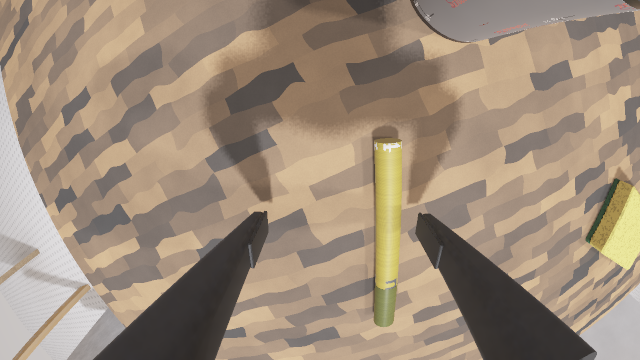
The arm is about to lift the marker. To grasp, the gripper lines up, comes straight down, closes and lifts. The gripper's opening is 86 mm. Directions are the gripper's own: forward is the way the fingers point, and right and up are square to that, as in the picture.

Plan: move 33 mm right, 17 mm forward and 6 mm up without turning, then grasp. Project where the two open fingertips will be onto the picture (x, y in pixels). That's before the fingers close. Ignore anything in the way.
(326, 201) and (457, 201)

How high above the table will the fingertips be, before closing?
5 mm

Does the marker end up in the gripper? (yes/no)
yes

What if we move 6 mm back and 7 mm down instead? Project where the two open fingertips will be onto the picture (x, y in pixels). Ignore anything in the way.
(266, 238) and (417, 239)
